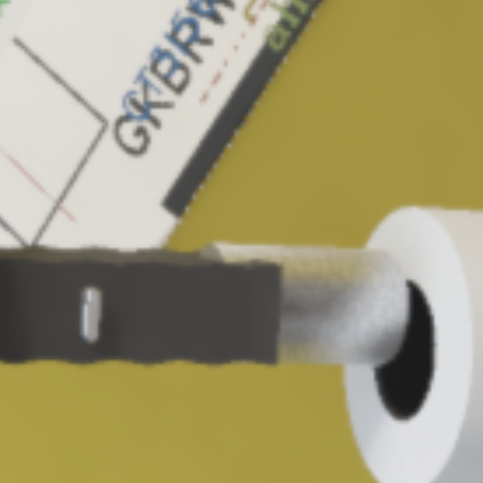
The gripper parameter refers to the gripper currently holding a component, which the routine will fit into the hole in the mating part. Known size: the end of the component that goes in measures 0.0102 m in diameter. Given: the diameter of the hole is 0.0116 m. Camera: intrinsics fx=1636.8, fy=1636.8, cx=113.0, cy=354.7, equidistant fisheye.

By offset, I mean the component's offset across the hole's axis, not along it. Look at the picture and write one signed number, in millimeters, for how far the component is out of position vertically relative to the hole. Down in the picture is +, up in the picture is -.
-4 mm

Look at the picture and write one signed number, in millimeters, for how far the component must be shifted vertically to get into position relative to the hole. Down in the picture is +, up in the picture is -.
+4 mm
